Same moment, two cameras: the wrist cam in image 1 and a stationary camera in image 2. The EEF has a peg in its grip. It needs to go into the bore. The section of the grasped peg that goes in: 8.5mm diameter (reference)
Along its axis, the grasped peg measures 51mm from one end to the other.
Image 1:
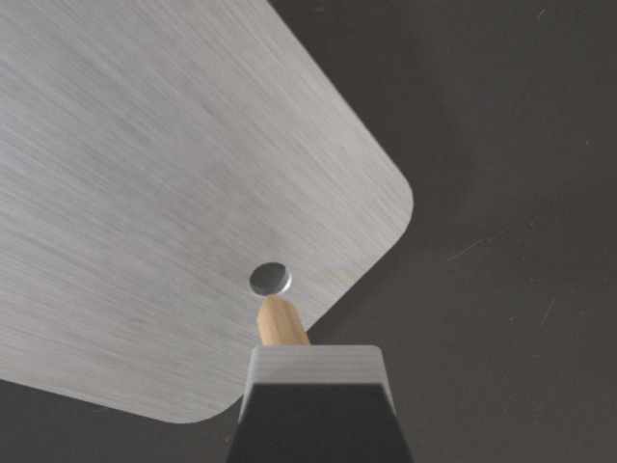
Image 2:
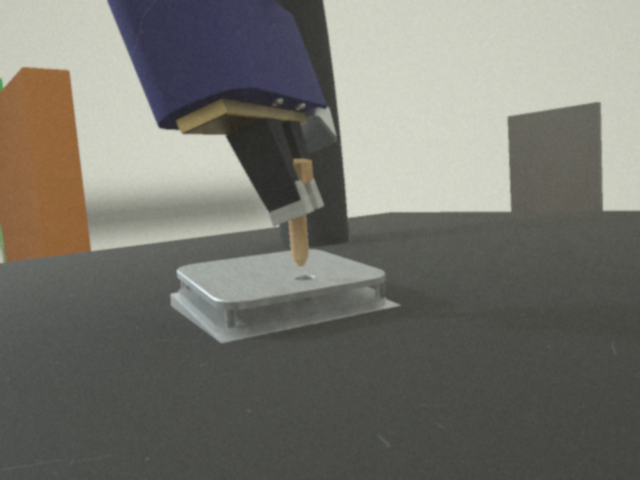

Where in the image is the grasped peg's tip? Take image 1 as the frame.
(271, 299)
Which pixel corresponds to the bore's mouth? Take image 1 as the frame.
(270, 280)
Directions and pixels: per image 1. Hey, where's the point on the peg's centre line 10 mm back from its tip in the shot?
(283, 334)
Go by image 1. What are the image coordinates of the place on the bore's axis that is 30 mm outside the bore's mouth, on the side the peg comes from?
(312, 386)
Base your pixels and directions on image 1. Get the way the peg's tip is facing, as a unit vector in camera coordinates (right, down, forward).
[-0.33, -0.53, 0.78]
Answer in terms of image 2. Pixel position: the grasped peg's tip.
(301, 265)
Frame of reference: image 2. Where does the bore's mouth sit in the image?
(304, 277)
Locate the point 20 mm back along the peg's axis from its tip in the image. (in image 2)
(297, 226)
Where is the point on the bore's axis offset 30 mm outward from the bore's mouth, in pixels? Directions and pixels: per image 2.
(301, 217)
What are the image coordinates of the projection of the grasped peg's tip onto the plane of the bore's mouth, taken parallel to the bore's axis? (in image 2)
(301, 277)
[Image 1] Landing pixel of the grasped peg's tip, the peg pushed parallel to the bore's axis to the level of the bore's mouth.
(265, 283)
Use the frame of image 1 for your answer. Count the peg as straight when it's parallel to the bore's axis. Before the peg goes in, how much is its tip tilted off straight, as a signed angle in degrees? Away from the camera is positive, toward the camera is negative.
-6°
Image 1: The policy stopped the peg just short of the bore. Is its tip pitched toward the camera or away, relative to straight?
Its tip is pitched toward the camera.
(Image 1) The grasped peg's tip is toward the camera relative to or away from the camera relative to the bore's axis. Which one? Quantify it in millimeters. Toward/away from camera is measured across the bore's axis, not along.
0 mm
